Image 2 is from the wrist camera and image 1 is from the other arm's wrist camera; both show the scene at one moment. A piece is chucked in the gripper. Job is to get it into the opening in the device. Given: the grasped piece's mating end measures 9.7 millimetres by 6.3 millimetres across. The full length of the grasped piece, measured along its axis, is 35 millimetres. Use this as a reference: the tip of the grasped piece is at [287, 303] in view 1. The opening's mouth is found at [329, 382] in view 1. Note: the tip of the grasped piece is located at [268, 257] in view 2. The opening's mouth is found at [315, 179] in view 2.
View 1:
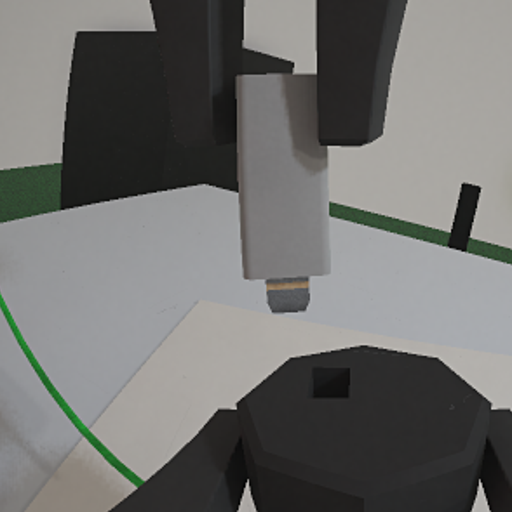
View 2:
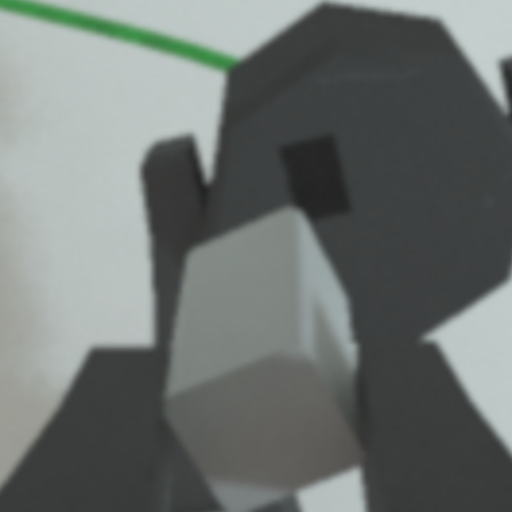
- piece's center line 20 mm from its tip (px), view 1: [281, 177]
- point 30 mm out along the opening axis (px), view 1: [325, 211]
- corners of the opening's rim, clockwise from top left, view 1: [312, 367], [350, 367], [348, 398], [306, 397]
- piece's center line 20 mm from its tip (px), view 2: [266, 345]
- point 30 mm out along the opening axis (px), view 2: [328, 293]
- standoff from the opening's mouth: 15.4 mm
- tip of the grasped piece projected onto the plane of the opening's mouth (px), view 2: [267, 202]
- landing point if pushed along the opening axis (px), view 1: [292, 386]

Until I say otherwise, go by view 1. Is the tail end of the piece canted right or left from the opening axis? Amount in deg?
0 degrees

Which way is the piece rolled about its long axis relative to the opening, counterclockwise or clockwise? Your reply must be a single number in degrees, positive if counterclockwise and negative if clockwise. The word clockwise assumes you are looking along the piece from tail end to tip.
12

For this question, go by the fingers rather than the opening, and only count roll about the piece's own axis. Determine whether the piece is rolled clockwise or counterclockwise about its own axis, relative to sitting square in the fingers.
counterclockwise

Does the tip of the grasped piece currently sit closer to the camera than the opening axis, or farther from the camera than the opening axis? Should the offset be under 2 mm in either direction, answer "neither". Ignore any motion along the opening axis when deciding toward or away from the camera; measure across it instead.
neither

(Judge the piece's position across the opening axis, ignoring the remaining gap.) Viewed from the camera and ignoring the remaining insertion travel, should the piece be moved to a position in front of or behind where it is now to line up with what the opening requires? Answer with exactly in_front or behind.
behind

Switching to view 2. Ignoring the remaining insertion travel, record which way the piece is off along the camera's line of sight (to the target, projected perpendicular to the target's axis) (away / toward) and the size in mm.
Away, 2.6 mm

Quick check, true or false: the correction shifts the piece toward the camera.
True

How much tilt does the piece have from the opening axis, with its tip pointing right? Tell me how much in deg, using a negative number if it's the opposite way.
1

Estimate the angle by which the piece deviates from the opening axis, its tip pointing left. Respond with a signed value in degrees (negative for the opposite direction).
-1
